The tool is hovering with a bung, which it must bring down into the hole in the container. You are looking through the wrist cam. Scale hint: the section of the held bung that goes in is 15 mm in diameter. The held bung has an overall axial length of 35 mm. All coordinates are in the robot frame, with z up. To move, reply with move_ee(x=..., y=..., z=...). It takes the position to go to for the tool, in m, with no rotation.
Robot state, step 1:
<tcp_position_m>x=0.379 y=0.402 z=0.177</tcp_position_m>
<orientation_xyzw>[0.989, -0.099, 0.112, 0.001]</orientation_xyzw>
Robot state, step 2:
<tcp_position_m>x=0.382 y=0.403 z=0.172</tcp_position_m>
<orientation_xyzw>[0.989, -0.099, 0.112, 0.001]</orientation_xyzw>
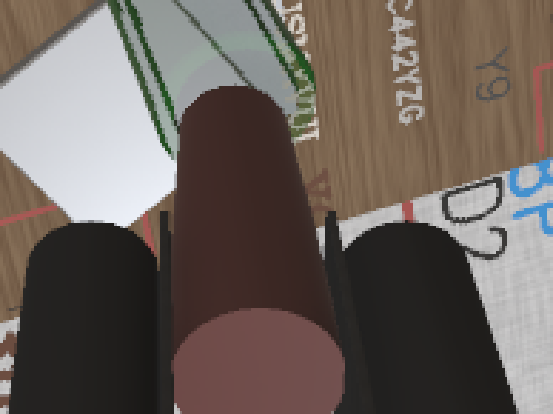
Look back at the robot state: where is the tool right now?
x=0.382 y=0.403 z=0.172

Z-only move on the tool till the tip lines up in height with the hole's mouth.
move_ee(x=0.382, y=0.403, z=0.167)

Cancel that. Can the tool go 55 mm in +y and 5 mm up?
move_ee(x=0.382, y=0.458, z=0.177)

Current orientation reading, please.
[0.989, -0.099, 0.112, 0.001]
